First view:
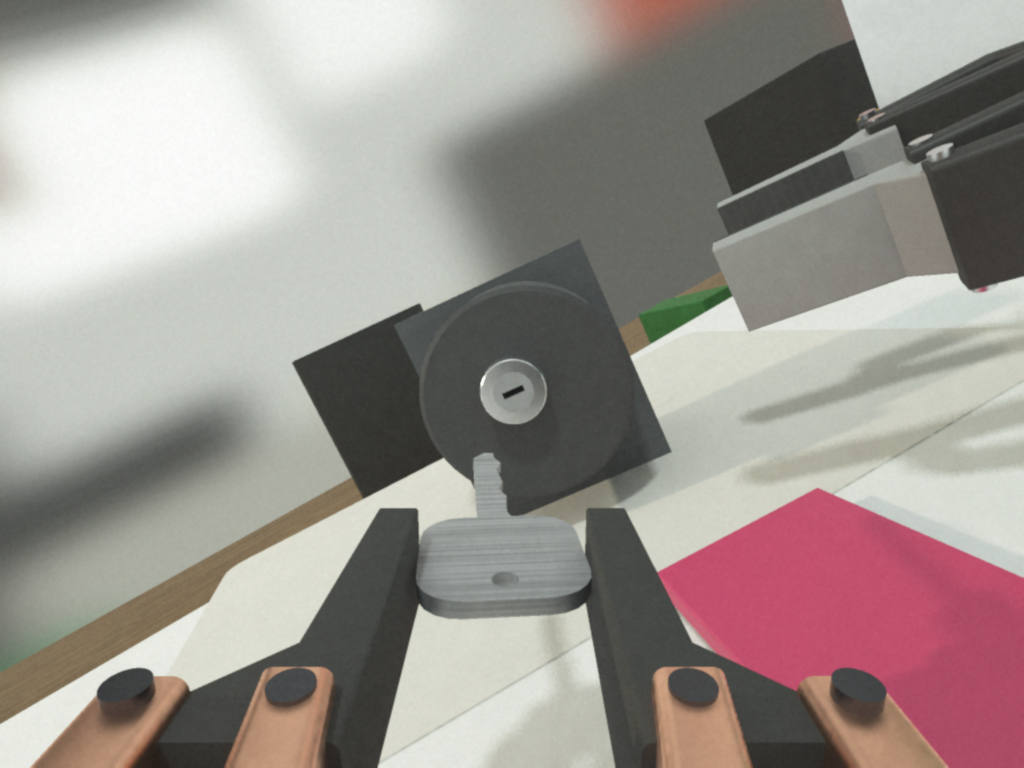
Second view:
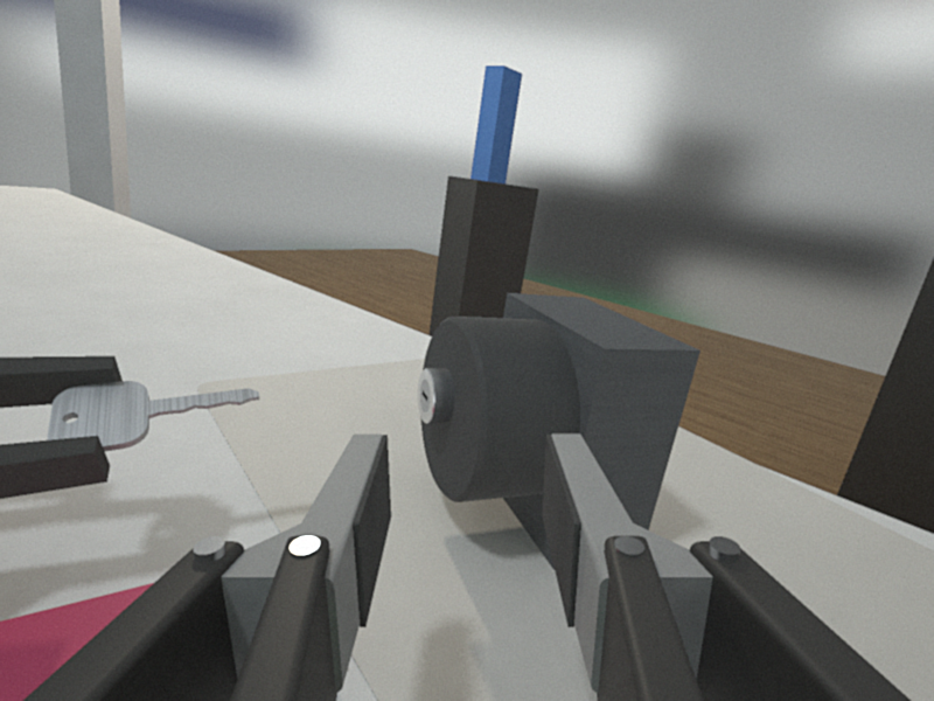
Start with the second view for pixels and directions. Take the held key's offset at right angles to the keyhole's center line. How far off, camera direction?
4.4 mm too far from the camera.
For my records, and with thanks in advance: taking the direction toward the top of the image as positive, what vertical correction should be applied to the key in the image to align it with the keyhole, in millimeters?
-1.2 mm
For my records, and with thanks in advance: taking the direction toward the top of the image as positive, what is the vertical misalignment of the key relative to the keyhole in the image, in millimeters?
+1.2 mm
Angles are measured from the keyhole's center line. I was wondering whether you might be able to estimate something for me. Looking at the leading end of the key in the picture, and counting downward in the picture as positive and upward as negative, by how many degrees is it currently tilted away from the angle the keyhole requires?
-7°
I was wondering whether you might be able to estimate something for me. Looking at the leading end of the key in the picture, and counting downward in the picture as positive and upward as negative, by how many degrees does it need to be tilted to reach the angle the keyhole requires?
+7°
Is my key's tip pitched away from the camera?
Yes.
